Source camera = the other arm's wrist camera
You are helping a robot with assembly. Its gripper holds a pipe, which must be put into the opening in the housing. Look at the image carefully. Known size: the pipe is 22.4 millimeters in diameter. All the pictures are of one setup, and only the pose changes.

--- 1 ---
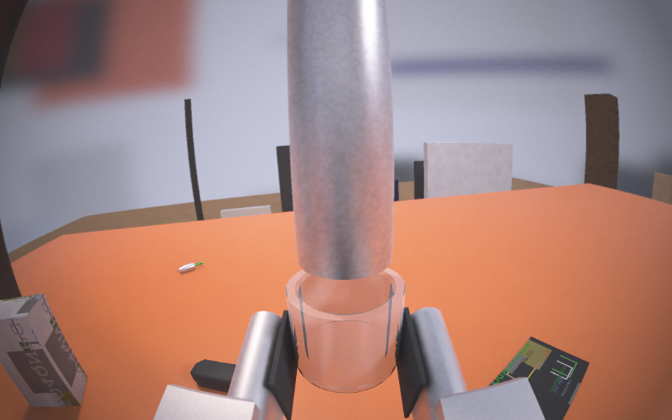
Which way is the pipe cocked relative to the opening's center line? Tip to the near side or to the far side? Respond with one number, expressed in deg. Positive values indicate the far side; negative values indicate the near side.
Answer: 0
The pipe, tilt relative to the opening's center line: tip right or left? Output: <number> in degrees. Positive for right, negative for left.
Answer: 0
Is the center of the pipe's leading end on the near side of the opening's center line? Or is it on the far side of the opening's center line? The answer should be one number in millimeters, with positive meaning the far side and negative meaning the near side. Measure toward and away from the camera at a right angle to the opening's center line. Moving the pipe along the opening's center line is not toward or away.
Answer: 0.0
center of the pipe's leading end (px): (344, 257)

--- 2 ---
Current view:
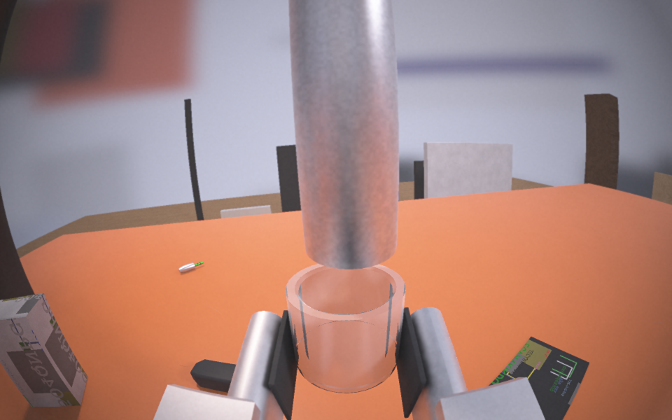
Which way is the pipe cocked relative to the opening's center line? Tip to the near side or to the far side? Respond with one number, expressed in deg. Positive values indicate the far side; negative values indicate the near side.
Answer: 6
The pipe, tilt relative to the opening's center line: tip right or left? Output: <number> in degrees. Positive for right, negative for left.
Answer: 1
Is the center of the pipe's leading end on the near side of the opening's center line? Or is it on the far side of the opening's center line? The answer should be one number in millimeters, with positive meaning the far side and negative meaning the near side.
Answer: 3.0
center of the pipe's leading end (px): (350, 245)

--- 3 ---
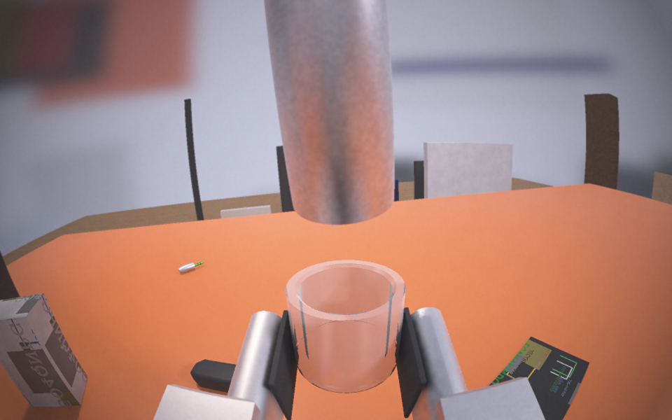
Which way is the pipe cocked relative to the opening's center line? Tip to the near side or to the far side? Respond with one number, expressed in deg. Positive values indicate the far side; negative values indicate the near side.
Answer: 15
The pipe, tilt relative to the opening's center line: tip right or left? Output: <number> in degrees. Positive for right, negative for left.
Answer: 3
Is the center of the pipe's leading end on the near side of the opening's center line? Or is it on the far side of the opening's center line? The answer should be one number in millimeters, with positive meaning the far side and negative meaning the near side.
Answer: -0.3
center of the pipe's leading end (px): (343, 197)

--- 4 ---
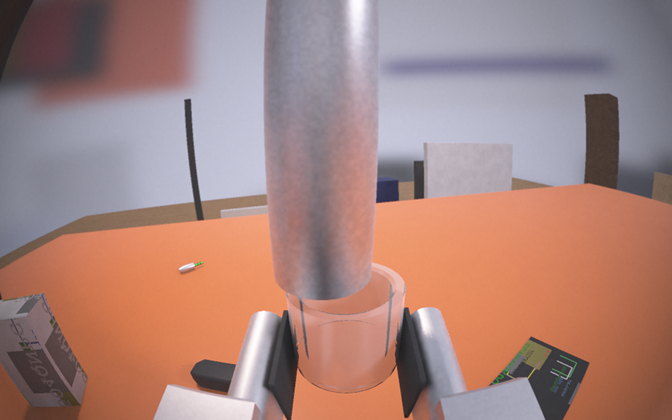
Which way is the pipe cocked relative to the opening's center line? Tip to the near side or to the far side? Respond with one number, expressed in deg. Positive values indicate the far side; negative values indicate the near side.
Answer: 4
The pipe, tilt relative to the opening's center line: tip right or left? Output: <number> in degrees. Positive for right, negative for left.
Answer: -2
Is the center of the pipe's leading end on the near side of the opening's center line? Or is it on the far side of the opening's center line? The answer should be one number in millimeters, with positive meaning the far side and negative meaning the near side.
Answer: -3.0
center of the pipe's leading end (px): (322, 271)

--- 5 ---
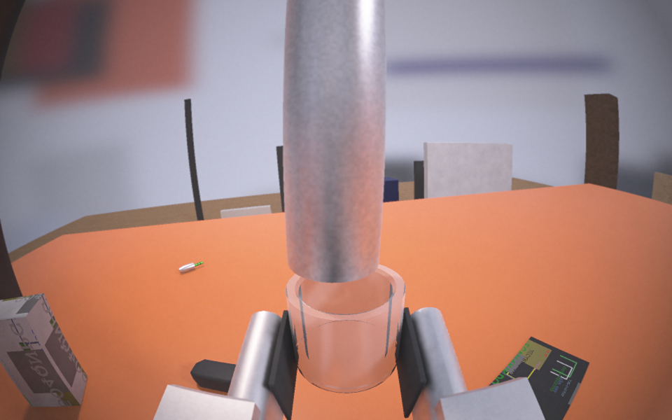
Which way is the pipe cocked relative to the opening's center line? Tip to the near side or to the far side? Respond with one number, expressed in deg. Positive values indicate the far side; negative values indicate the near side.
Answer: 1
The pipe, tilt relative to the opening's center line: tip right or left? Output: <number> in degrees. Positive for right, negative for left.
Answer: -2
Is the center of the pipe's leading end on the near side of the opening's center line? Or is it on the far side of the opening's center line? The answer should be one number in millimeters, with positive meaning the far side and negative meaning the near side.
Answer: 1.7
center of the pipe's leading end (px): (333, 259)

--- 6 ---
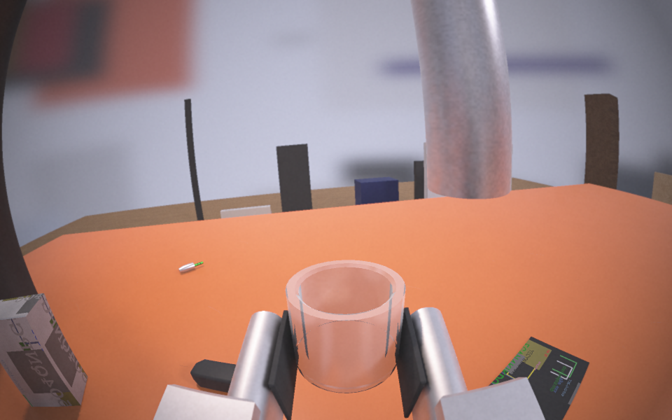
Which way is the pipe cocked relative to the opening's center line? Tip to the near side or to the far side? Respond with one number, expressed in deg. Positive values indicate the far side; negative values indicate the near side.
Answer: 5
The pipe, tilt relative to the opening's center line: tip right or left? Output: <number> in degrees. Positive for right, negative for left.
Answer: 3
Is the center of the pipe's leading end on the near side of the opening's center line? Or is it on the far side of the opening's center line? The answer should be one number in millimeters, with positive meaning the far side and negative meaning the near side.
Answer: 13.8
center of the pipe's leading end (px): (468, 187)

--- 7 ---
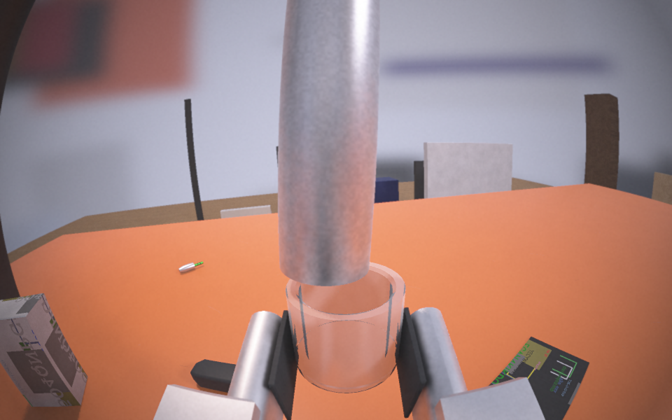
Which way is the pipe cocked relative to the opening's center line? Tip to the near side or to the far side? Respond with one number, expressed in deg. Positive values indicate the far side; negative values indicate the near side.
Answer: -1
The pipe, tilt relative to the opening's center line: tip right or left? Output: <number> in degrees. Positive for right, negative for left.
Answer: -4
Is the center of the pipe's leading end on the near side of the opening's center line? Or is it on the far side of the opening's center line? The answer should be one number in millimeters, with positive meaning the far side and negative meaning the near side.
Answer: 2.6
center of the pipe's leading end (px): (324, 264)
